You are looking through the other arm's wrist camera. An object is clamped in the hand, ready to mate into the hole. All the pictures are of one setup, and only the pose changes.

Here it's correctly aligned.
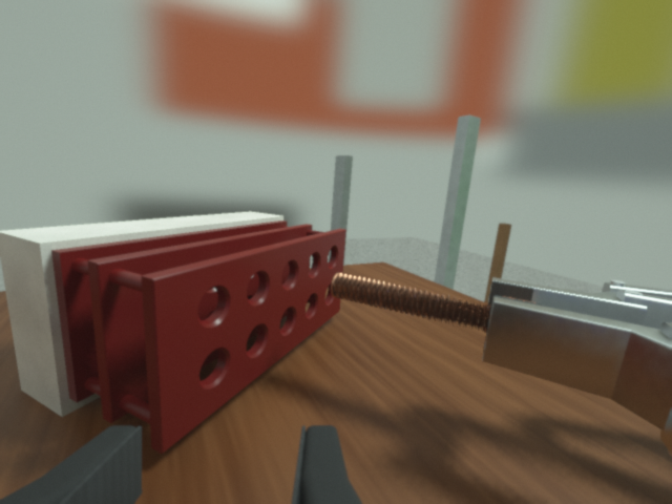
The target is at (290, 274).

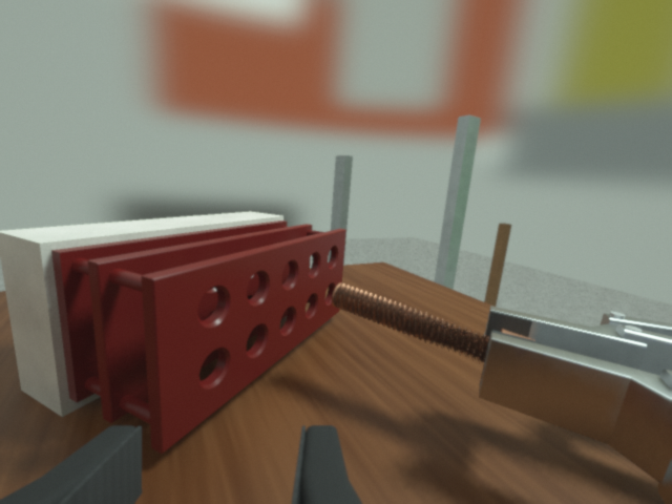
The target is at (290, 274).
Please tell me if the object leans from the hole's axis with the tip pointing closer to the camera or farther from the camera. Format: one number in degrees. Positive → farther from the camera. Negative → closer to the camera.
1

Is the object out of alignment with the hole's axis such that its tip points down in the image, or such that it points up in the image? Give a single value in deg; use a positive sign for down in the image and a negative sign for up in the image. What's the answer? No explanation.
-7

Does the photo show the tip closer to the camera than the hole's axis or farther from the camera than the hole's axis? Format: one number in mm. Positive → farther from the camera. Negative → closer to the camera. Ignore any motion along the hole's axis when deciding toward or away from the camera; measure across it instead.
2
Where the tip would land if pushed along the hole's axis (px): (290, 283)

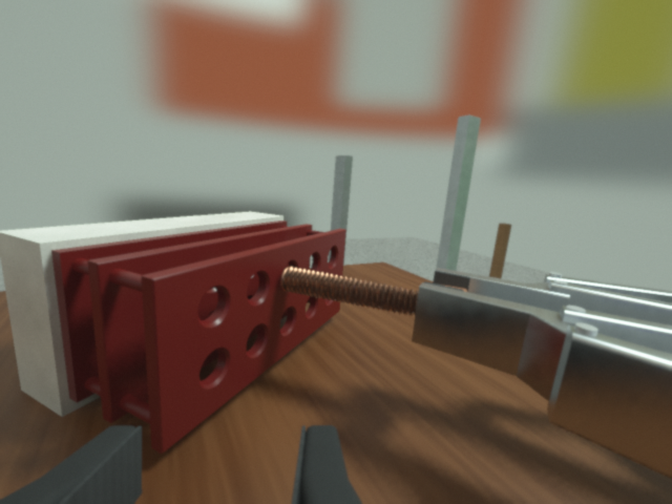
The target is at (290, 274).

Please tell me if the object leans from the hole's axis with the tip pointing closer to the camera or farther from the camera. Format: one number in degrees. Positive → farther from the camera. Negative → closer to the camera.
-4

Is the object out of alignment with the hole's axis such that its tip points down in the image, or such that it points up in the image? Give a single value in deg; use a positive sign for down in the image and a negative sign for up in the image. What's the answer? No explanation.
2

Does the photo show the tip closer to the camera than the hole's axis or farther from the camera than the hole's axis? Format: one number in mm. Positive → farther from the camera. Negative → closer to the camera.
-5
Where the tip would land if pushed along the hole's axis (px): (284, 278)

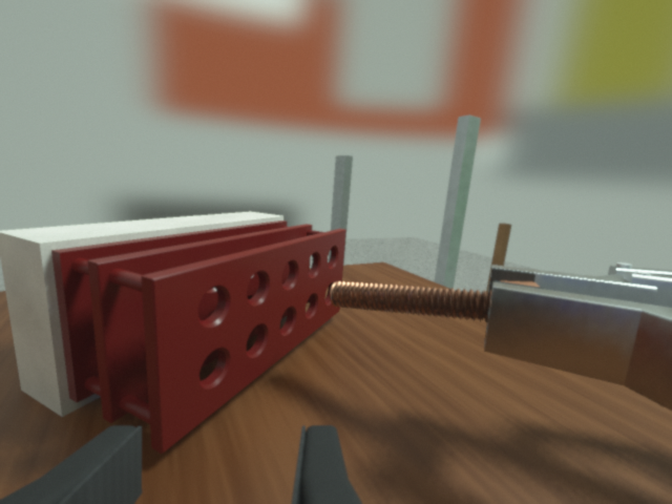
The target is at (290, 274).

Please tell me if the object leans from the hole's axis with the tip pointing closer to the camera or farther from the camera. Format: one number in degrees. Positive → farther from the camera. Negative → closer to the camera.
8

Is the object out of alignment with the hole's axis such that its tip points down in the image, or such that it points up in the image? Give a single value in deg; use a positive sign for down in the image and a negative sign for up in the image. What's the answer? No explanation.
8

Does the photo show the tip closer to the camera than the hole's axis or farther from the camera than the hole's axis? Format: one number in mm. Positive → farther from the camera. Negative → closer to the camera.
2
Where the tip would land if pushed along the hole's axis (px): (290, 283)

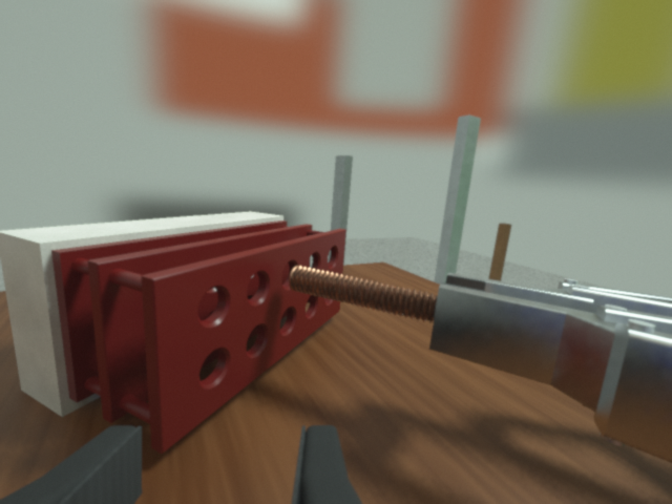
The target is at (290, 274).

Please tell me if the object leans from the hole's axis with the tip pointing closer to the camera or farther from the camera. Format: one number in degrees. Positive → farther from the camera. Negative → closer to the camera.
0

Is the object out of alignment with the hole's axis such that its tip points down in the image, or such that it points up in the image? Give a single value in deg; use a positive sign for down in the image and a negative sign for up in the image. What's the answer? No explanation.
0

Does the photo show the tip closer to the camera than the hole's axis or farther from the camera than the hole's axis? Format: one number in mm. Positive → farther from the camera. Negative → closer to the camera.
-8
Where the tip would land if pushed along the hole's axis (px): (281, 274)

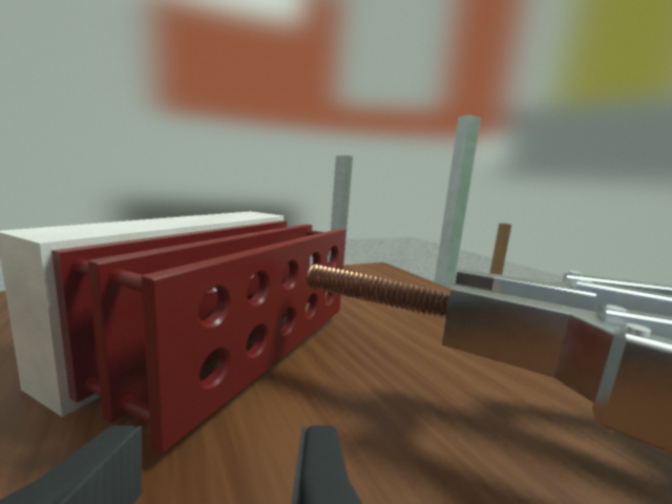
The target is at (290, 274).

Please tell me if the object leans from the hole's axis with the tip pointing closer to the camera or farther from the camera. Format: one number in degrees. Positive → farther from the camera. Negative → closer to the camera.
0

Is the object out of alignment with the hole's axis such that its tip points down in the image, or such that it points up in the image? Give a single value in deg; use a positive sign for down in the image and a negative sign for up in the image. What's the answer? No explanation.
0

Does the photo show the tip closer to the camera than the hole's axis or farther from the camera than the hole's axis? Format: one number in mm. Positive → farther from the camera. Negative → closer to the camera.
2
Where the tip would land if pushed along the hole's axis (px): (293, 272)

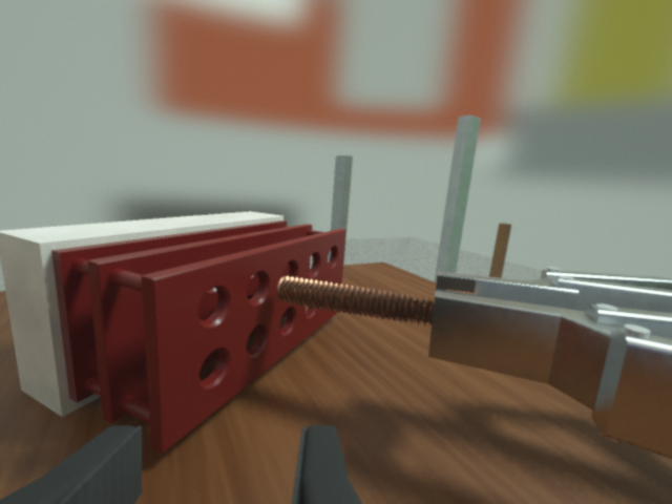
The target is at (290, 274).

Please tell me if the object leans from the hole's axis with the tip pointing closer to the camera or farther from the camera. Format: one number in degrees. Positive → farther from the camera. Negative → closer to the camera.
-5

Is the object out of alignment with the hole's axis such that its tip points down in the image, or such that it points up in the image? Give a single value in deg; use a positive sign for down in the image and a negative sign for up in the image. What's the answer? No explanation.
4

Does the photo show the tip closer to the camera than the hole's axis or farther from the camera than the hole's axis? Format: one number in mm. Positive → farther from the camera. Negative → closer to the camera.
-14
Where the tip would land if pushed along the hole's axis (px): (271, 286)
